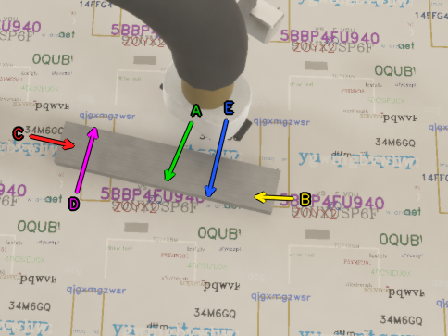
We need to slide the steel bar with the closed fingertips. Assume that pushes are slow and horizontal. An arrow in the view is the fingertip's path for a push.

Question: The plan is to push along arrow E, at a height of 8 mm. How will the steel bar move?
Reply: It slides, and turns clockwise by about 25° (seen from above).

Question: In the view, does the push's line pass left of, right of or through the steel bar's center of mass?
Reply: Right of it

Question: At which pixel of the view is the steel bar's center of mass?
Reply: [167, 167]

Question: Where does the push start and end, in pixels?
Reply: From [226, 120] to [208, 195]
